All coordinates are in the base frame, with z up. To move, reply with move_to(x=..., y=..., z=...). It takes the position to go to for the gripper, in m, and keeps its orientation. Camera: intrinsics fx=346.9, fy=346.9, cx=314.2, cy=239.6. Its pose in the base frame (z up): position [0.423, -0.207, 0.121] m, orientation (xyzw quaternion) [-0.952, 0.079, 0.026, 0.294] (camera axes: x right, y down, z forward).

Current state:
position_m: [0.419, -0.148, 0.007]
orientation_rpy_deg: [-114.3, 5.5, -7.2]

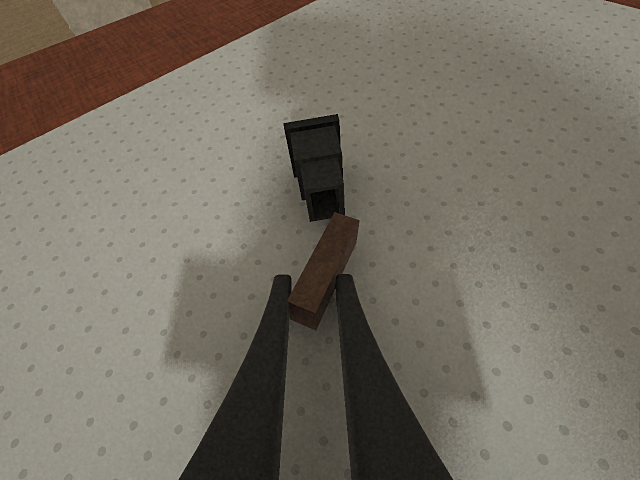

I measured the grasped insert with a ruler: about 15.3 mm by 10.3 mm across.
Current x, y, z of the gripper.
[0.419, -0.148, 0.007]

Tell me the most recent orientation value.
[-114.3, 5.5, -7.2]

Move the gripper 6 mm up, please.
move_to(x=0.419, y=-0.148, z=0.013)
